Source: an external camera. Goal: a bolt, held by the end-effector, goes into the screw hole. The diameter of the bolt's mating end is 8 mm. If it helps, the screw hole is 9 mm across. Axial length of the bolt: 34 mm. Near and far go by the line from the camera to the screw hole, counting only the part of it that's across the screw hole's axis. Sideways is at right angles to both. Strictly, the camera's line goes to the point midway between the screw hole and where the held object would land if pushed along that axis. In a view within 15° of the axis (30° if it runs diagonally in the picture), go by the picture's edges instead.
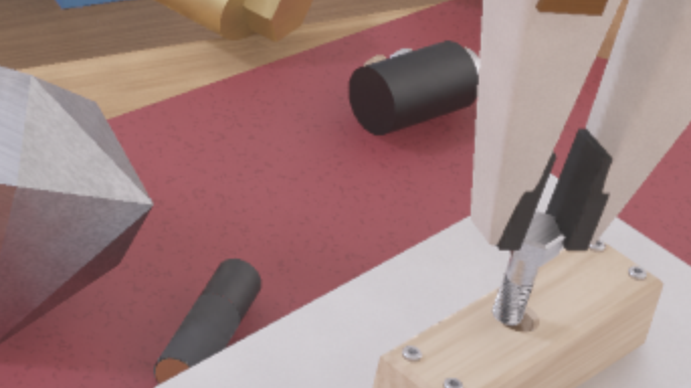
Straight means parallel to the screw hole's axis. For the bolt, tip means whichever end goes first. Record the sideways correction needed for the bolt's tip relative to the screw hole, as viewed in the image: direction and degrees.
Right, 2°
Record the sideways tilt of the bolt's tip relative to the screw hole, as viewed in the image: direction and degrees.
Left, 2°
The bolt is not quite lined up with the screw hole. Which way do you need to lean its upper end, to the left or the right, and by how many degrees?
To the left, 2°
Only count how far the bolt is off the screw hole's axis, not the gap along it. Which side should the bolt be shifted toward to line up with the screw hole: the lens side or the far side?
the far side
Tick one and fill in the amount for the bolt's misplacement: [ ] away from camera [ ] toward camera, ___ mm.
Toward camera, 2.5 mm
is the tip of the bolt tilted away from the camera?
yes
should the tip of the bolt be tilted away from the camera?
no
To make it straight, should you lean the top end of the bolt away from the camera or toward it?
away
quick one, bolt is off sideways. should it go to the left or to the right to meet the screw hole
to the right
